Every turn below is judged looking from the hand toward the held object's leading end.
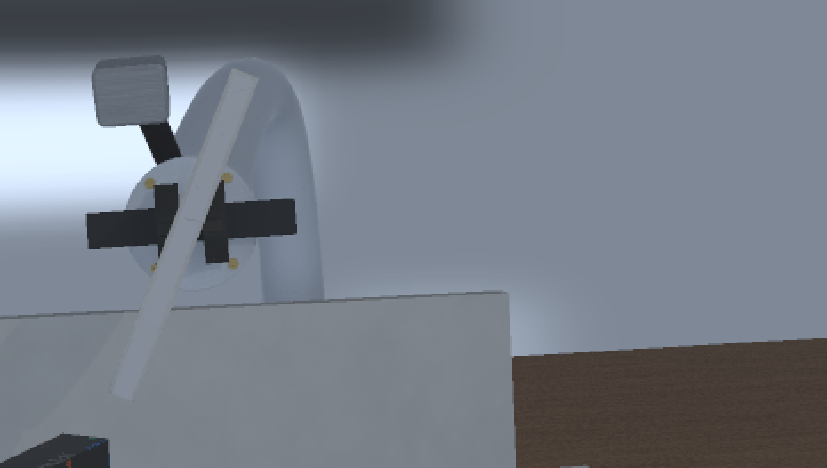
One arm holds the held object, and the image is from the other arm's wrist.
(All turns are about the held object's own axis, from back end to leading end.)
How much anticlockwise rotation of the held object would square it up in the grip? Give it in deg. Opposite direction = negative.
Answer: -25

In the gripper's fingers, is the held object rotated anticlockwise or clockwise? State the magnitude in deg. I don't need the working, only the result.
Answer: 25° anticlockwise
